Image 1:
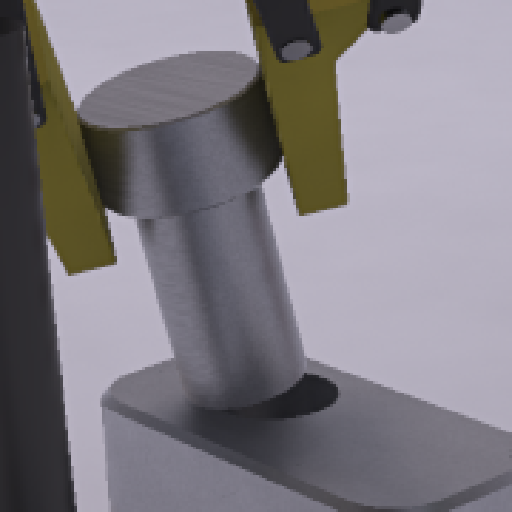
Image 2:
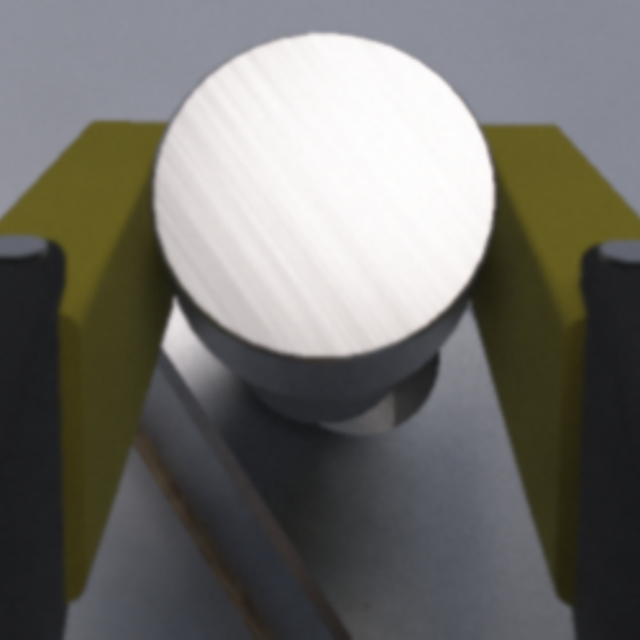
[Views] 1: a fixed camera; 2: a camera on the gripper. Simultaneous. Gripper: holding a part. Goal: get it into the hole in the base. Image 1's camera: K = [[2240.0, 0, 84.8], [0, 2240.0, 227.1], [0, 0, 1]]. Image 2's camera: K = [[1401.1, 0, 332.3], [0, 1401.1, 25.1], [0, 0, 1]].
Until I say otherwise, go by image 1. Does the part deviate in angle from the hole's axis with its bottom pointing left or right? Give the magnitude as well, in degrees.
right, 10.5 degrees
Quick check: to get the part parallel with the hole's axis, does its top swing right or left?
right
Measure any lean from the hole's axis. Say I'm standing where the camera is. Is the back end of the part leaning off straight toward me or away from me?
Toward
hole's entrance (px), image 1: [275, 394]
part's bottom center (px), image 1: [244, 375]
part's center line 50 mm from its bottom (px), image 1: [174, 114]
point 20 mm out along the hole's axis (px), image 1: [269, 286]
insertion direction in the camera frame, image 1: [0.07, 0.95, 0.30]
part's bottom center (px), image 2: [322, 334]
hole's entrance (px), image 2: [355, 347]
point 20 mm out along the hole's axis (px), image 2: [392, 291]
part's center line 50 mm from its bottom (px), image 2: [323, 204]
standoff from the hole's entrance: 3.9 mm
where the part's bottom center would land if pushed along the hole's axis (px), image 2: [316, 344]
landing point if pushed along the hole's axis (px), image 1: [246, 396]
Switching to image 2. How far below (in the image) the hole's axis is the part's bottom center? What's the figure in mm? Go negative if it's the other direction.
-0.1
